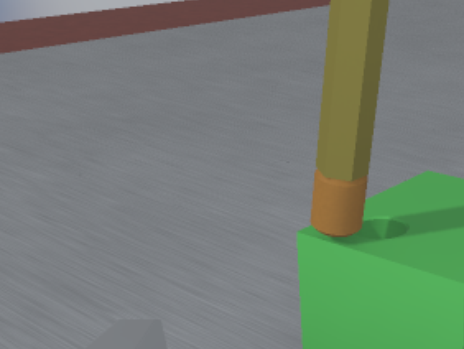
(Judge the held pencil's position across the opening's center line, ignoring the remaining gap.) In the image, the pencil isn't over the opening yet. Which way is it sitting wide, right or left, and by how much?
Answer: Left, 8.7 mm

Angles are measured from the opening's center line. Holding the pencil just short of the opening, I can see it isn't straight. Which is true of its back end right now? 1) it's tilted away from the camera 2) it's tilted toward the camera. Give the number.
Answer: 2

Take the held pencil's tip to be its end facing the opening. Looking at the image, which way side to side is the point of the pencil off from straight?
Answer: Left

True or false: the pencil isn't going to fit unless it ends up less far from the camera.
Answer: False

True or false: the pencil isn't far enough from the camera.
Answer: True

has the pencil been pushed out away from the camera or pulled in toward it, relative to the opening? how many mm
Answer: pulled in toward the camera, 4.3 mm
